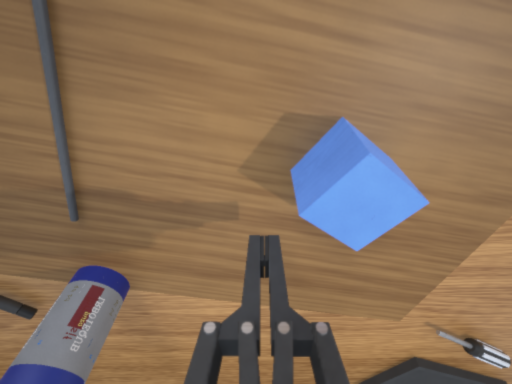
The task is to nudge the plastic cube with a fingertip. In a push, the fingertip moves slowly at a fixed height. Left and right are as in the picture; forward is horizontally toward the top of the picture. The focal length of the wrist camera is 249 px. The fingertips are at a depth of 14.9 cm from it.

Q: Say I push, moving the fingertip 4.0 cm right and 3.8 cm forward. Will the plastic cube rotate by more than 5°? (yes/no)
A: yes
